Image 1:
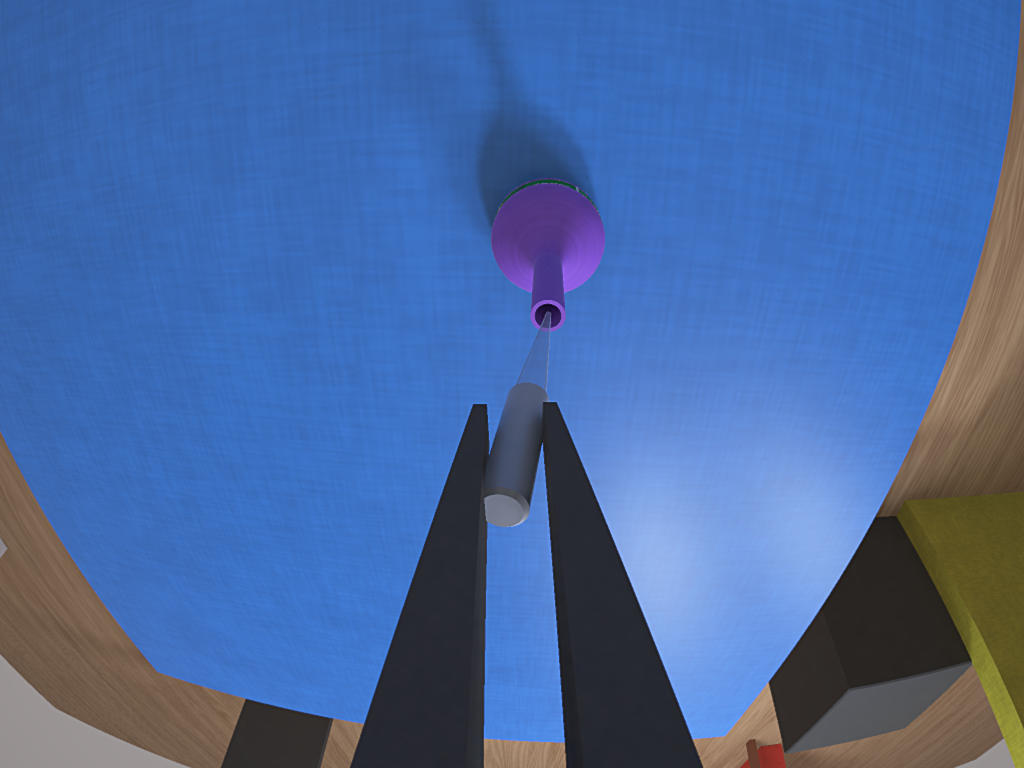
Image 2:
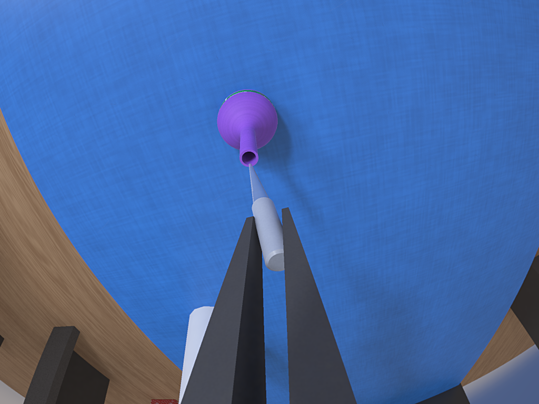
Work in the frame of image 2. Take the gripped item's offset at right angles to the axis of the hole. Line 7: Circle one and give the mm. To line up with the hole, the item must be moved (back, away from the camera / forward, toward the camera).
Forward, toward the camera, 2.7 mm

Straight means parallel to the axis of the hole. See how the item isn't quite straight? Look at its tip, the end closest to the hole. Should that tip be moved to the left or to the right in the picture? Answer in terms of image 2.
Right
